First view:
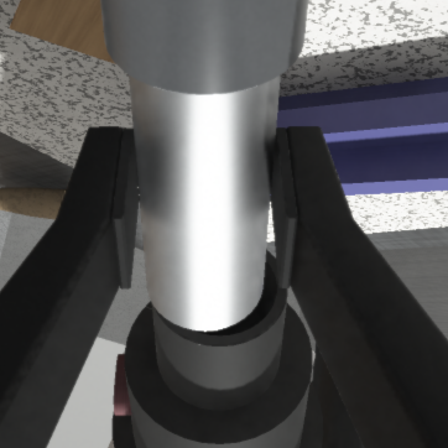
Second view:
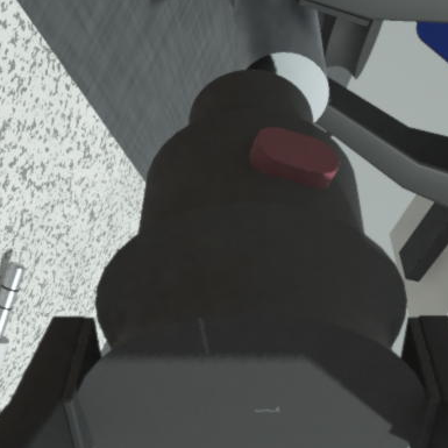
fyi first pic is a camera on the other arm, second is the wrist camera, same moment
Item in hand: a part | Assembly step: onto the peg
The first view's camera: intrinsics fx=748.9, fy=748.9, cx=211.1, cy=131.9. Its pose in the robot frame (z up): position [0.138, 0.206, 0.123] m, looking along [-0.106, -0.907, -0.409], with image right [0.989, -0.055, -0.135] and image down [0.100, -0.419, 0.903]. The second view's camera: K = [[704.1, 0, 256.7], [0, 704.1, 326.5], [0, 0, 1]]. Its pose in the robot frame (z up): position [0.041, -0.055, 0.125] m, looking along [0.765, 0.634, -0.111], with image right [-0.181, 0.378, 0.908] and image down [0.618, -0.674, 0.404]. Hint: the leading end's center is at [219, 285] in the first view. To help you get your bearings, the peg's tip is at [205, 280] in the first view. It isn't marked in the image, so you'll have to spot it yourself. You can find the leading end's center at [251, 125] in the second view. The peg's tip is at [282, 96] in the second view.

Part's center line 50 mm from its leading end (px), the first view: [217, 413]
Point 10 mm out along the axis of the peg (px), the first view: [205, 314]
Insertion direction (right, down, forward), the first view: [0.01, -0.75, -0.66]
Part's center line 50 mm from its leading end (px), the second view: [251, 308]
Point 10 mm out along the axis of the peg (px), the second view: [284, 123]
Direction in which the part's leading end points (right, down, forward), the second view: [-0.01, -0.78, 0.63]
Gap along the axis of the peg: 10 mm
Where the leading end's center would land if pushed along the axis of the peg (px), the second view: [250, 98]
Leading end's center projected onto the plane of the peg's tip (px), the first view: [219, 252]

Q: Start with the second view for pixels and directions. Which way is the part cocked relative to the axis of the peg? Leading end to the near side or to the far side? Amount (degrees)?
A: 0°

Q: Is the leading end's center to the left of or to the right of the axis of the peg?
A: Left

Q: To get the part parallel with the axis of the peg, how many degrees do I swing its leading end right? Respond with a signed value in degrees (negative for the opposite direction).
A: -1

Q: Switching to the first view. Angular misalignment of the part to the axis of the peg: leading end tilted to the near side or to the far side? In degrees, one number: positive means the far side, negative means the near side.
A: -1
